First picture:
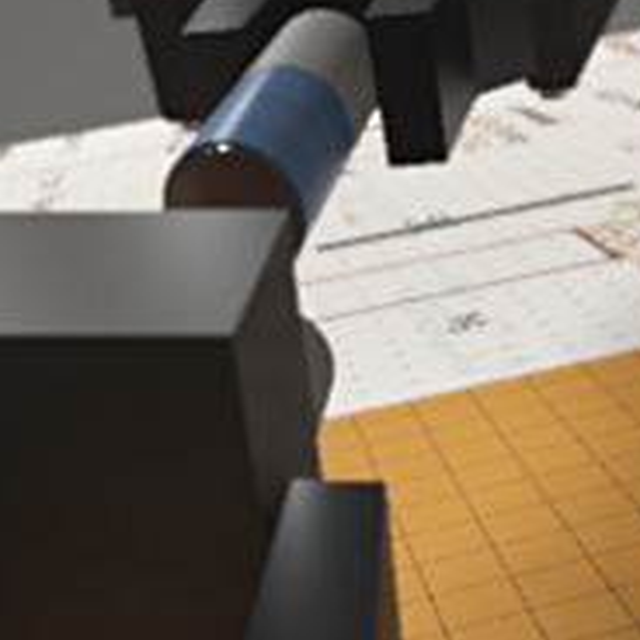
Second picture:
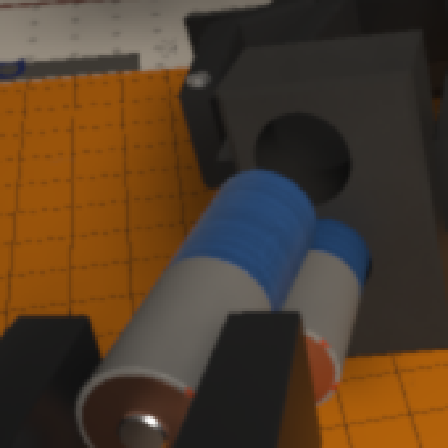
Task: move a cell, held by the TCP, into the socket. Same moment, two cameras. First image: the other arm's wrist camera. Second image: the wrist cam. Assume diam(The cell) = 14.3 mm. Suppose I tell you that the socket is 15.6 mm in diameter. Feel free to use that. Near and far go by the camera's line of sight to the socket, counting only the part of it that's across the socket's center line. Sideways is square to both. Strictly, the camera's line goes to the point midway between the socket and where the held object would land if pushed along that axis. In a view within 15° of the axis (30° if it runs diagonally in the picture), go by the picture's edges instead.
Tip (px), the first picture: (233, 215)
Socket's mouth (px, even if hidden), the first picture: (172, 348)
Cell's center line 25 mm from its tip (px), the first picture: (287, 134)
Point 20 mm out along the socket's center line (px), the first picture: (220, 256)
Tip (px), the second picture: (266, 217)
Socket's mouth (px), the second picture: (302, 160)
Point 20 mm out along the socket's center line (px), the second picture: (280, 213)
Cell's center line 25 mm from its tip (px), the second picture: (215, 306)
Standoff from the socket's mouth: 0.0256 m
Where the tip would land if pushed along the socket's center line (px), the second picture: (297, 149)
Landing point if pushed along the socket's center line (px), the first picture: (173, 327)

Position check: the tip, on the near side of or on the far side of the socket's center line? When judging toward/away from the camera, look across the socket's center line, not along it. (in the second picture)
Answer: Near side

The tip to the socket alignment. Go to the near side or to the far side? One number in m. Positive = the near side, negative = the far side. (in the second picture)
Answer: -0.0013

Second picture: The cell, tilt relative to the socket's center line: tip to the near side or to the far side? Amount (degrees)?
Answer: 1° to the near side

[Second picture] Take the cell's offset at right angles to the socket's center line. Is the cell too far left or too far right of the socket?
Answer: left

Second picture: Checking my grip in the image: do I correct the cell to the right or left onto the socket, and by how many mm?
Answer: Right, 1.5 mm

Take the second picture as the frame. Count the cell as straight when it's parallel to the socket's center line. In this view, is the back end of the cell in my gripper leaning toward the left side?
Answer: Yes

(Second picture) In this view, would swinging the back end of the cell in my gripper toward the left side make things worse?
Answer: Yes
